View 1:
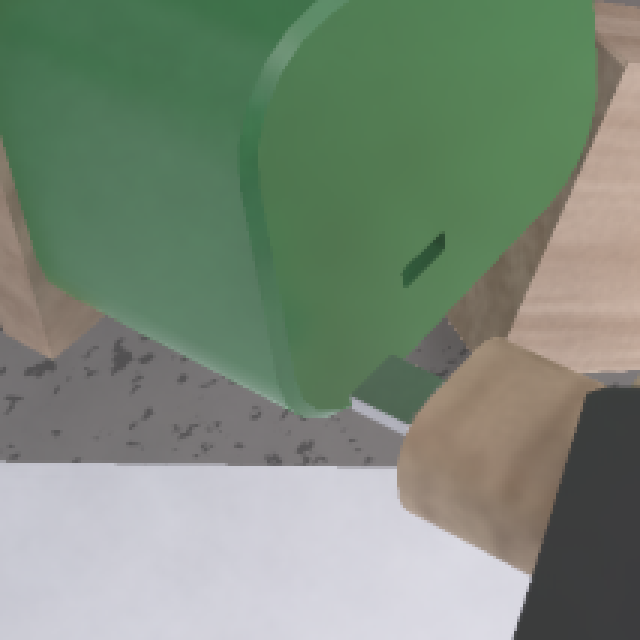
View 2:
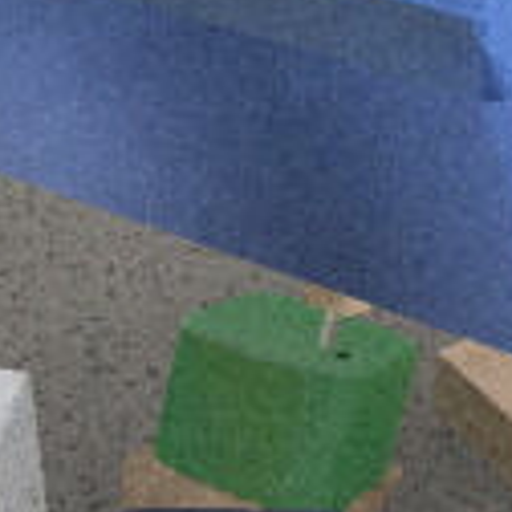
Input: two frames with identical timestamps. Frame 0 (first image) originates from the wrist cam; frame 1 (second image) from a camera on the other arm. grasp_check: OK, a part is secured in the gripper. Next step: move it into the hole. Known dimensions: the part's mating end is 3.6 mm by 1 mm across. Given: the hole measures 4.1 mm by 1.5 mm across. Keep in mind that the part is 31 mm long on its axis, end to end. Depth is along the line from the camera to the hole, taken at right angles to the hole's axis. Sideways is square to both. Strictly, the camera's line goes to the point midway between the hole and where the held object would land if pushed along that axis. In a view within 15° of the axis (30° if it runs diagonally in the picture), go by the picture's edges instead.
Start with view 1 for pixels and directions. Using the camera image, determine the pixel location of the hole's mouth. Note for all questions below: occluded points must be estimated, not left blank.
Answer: (423, 259)
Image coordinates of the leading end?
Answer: (370, 380)
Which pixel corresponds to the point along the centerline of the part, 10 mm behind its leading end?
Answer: (518, 452)
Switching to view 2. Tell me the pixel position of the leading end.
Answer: (326, 347)
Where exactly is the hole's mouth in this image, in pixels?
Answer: (342, 355)
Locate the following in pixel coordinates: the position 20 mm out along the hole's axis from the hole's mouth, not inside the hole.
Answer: (379, 213)
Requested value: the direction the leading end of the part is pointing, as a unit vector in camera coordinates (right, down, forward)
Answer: [-0.22, 0.91, 0.35]
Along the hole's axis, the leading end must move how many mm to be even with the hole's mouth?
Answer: 3 mm
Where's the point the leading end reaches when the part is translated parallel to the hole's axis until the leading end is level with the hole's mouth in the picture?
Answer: (321, 368)
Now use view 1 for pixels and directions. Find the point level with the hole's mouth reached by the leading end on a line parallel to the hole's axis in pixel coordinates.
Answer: (329, 360)
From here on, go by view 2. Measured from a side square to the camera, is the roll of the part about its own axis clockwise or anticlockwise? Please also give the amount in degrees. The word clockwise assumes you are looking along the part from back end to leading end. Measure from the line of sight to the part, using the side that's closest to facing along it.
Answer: Unclear from this view: somewhere between 74° clockwise and 6° clockwise. I'd look again from closer, or from another side.
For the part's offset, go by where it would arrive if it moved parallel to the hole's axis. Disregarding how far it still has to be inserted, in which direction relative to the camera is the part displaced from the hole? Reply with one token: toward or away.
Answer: toward
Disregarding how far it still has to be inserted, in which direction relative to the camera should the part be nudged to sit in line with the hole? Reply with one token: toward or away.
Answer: away
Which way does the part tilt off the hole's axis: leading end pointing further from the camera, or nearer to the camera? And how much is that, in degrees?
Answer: 0°
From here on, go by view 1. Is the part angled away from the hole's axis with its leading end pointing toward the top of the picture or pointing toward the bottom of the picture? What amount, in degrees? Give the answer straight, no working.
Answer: 0°
